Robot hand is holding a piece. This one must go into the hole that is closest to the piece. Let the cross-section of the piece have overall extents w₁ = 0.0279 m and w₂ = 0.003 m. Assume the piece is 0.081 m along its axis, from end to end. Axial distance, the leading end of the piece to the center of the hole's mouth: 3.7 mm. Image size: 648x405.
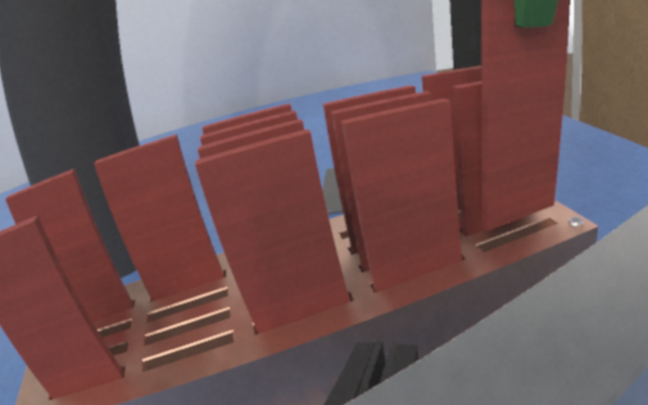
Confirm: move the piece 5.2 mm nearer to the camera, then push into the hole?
Not yet. Swing the piece's top 3° to the left and 4° further from the camera, pivoting on its leading end. Then make that move, and slide it straight in.
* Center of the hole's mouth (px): (518, 233)
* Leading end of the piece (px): (519, 216)
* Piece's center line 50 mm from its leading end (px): (526, 69)
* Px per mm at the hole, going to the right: 3.0
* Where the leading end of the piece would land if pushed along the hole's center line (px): (519, 225)
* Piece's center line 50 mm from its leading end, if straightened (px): (518, 66)
